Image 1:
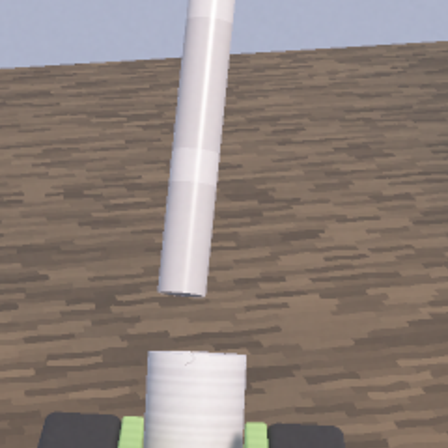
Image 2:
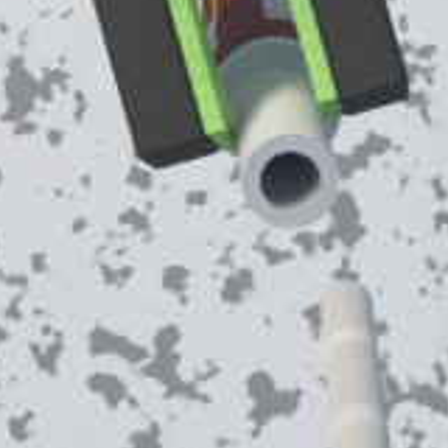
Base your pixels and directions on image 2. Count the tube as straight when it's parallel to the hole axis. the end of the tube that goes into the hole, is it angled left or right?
right
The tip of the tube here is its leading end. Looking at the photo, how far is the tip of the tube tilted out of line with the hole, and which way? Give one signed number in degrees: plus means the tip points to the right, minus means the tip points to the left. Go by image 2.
3°
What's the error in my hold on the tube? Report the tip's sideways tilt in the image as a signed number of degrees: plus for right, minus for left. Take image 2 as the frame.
3°
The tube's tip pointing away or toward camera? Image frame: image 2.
toward
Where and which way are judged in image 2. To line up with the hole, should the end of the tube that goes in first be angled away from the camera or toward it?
away
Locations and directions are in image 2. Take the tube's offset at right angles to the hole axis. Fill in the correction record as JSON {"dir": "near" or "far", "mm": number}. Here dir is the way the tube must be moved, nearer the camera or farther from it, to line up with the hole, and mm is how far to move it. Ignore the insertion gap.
{"dir": "near", "mm": 12.2}
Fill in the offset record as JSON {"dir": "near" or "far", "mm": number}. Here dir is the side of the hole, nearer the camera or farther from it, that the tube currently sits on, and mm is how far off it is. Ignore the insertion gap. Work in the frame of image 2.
{"dir": "far", "mm": 12.2}
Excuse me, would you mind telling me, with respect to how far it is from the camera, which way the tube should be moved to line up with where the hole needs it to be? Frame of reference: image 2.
Nearer the camera
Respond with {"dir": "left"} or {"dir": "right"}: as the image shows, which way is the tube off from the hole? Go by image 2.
{"dir": "right"}
